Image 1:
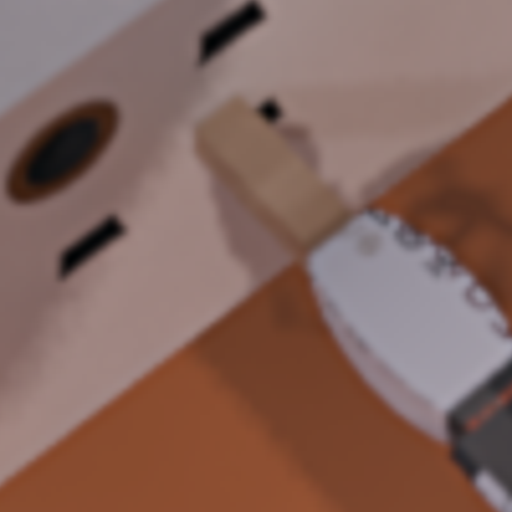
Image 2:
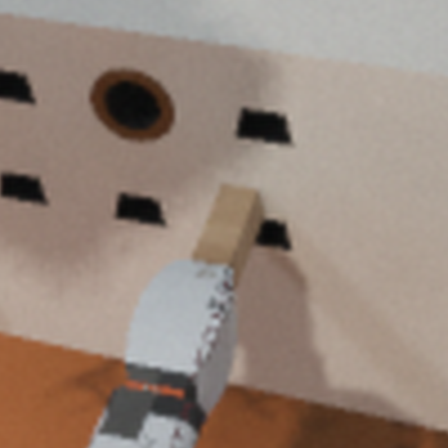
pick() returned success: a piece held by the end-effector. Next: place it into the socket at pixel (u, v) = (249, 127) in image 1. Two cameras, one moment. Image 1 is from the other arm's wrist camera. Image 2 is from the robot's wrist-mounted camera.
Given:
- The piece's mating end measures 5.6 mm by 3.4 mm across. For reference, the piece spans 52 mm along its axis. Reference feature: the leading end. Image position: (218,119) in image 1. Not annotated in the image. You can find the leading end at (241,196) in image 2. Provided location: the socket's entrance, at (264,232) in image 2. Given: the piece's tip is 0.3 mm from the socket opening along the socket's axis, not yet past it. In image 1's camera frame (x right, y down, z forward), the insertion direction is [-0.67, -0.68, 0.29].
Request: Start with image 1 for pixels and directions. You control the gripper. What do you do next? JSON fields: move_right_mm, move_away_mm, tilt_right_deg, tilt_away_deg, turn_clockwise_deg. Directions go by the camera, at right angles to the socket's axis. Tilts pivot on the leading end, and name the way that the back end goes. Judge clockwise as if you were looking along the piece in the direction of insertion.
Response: {"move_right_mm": 1.3, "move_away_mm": 5.5, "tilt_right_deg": 0, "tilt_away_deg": -3, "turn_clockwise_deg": 2}
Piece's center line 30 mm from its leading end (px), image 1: (480,395)
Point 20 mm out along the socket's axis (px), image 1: (415,303)
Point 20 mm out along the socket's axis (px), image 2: (214,350)
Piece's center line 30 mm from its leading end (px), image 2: (164,390)
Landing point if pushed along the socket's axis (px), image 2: (241,195)
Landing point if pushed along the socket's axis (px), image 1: (216,116)
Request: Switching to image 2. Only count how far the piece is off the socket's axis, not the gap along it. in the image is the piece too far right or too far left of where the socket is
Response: too far left
